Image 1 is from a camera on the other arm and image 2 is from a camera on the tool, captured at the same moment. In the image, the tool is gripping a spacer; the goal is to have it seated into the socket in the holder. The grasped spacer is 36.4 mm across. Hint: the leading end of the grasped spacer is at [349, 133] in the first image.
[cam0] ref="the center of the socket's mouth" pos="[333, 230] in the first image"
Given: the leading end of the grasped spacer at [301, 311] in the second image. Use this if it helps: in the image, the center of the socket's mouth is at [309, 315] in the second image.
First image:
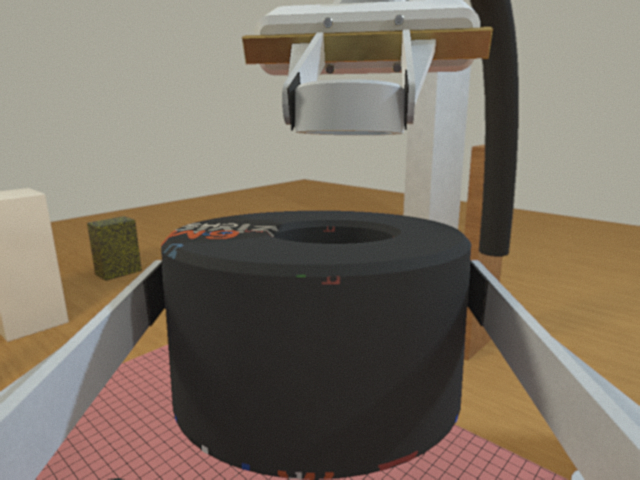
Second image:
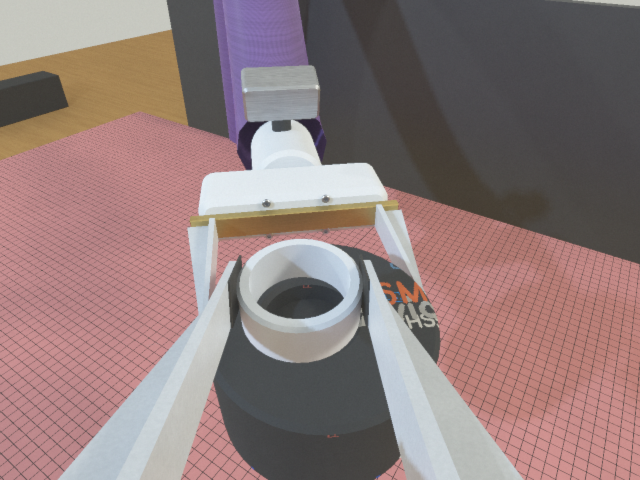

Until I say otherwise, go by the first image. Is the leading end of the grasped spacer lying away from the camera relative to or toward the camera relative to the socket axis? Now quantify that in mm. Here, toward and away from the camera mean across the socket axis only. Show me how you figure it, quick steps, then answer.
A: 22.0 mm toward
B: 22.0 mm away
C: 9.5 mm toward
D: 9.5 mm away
The first image: leading end at [349, 133], socket at [333, 230]
The second image: leading end at [301, 311], socket at [309, 315]
Let g be the gap along the axis, d the offset away from the first image's camera, and s the offset to the right in the first image
s ≈ 4.8 mm
In the first image it looks 32.8 mm out along the axis: 0.98 g + 0.18 d = 32.8
In the second image it looks 1.3 mm out along the axis: 0.63 g - 0.77 d - 0.07 s = 1.3
Solving: g = 29.4 mm, d = 22.0 mm
Answer: B
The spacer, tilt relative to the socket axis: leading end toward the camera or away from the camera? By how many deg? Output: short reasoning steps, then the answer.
If it were straight, the spacer would be seen about 92° from end-on
It's seen about 93° from end-on
Its tail end leans 93 - 92 = 1° away from the camera, so its leading end points toward the camera
Answer: toward, 1°
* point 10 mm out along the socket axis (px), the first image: [333, 197]
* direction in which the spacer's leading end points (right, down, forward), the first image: [-0.01, 0.98, 0.18]
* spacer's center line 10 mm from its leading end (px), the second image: [300, 289]
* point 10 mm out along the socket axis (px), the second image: [309, 298]
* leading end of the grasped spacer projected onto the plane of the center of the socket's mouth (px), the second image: [302, 365]
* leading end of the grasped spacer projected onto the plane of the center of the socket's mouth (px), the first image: [348, 219]
